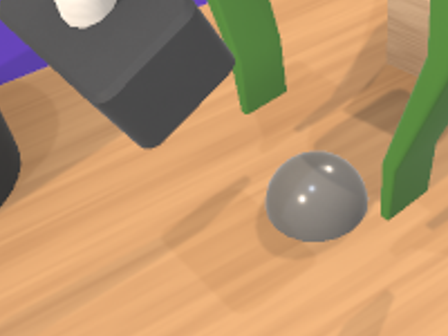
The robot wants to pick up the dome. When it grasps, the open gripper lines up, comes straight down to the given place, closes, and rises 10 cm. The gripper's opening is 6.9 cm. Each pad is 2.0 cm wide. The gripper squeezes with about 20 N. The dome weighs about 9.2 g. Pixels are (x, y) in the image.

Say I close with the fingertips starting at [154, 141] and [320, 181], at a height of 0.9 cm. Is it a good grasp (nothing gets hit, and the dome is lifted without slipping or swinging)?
No.
